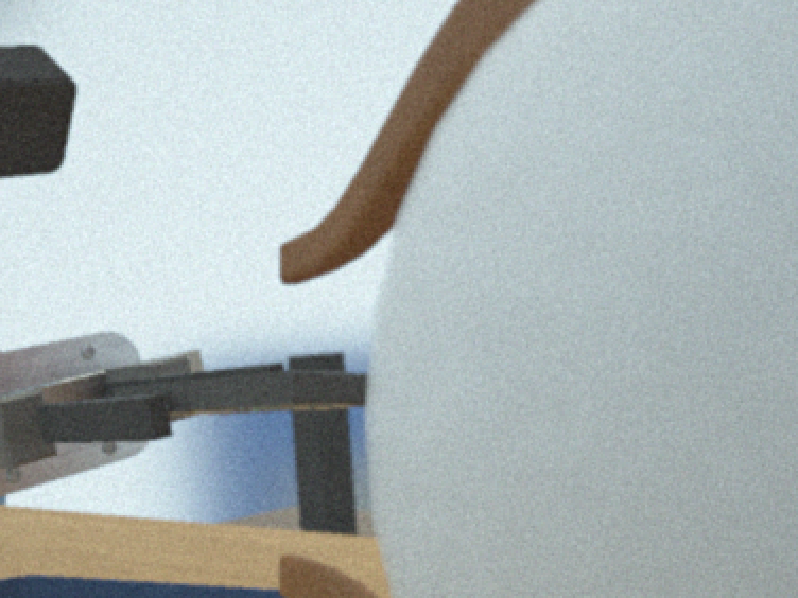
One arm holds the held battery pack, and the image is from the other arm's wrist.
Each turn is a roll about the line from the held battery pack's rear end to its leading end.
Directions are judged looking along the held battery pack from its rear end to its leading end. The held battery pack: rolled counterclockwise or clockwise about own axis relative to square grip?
counterclockwise

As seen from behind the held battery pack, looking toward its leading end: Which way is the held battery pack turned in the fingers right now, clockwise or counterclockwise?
counterclockwise

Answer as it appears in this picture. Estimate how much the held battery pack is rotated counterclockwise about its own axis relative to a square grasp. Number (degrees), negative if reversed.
-13
